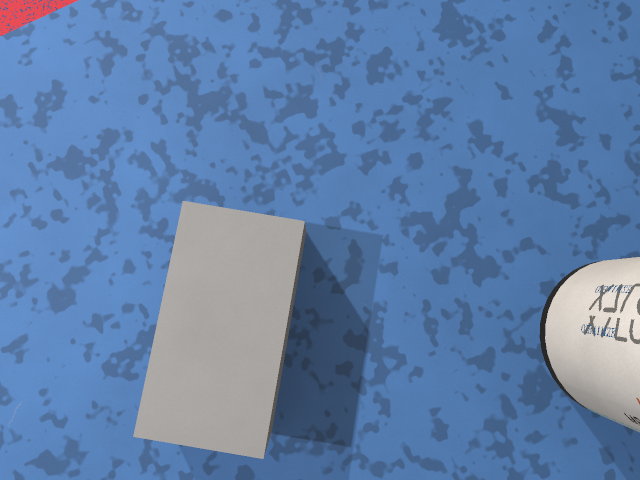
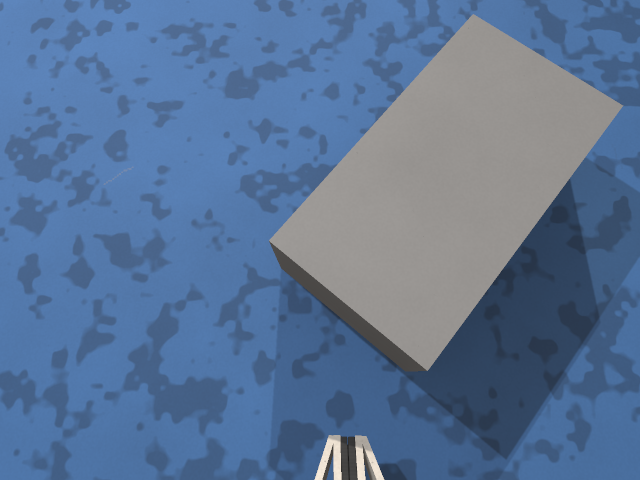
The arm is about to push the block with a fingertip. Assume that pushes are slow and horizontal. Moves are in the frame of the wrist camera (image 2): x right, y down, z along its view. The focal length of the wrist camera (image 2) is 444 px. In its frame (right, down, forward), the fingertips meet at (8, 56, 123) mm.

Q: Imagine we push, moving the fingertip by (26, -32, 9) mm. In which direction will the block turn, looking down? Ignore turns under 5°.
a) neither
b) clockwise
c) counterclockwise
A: c

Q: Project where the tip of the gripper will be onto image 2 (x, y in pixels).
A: (433, 320)

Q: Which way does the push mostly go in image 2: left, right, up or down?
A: up
